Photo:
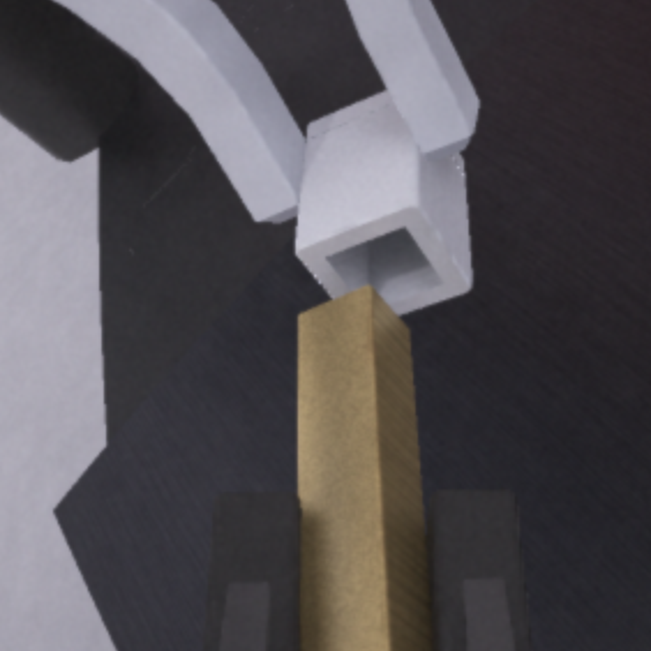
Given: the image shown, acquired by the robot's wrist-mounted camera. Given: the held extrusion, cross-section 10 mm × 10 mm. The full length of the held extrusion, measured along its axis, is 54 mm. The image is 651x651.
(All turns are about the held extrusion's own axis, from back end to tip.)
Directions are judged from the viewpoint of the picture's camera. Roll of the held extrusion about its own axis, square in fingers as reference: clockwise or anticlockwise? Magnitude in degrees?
30° anticlockwise
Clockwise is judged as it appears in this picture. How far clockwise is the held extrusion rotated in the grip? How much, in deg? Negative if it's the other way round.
-30
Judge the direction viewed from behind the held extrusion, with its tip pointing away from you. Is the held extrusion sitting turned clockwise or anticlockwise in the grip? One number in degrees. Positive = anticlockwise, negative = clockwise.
+30
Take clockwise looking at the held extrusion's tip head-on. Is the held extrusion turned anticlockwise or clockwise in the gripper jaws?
Clockwise
